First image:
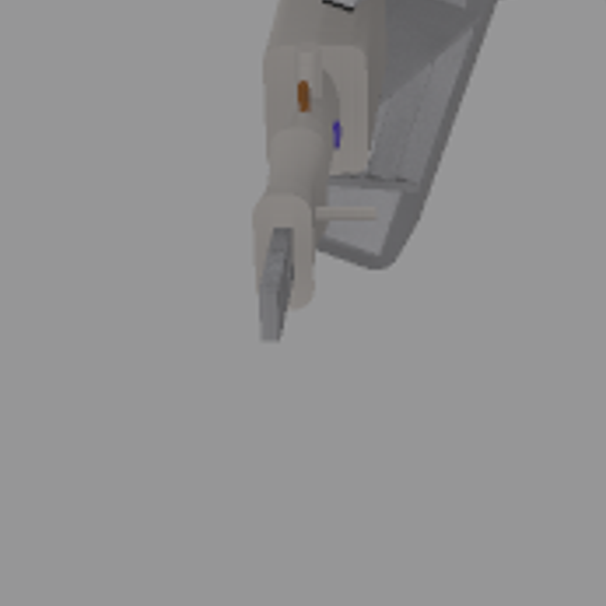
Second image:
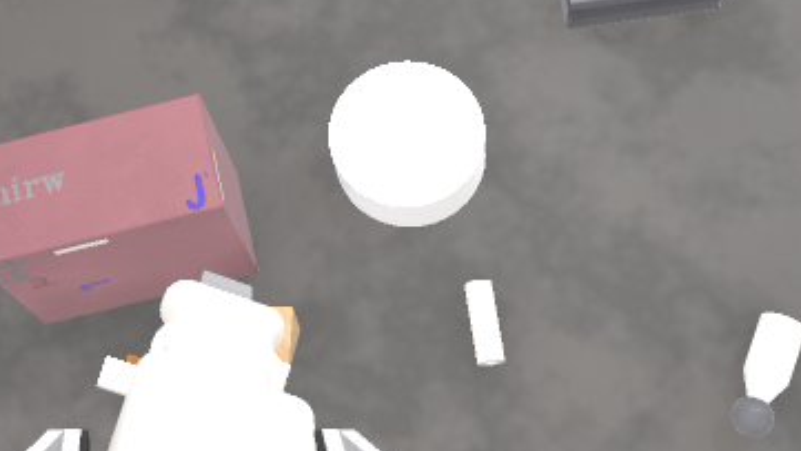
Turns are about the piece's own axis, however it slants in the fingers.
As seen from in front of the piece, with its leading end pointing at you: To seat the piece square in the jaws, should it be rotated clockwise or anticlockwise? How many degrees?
18.3 degrees clockwise
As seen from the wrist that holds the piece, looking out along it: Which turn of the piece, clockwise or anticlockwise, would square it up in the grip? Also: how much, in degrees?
18.3 degrees anticlockwise
